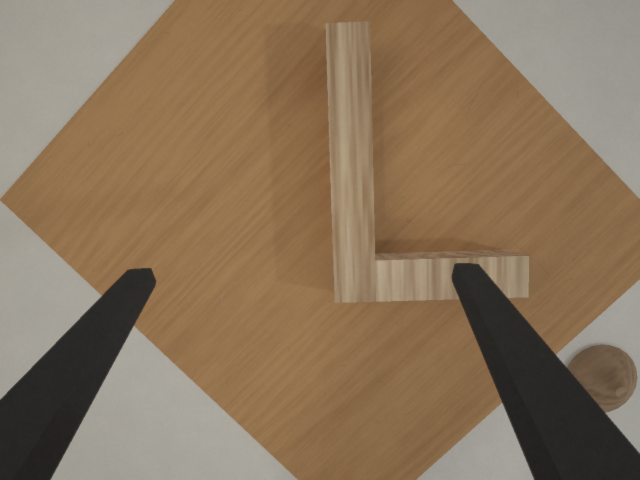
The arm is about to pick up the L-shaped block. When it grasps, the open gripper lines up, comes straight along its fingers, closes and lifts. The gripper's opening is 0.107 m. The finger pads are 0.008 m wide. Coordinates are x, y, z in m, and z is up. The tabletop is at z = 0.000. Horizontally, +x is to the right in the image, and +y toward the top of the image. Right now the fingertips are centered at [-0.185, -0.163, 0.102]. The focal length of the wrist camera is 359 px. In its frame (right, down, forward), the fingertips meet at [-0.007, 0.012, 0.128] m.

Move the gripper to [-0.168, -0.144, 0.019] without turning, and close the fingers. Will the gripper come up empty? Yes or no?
No

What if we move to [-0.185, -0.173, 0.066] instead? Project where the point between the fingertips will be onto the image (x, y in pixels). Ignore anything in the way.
[307, 278]

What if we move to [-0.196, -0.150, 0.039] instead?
[290, 226]
